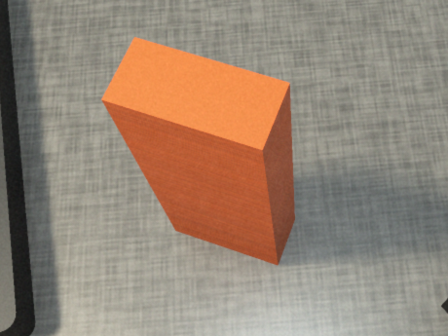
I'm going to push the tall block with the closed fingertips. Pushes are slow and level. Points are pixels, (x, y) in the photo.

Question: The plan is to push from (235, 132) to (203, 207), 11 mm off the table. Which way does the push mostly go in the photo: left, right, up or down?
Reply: down

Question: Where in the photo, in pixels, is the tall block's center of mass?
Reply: (220, 173)

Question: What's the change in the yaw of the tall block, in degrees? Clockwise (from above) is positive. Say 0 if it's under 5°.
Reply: -42
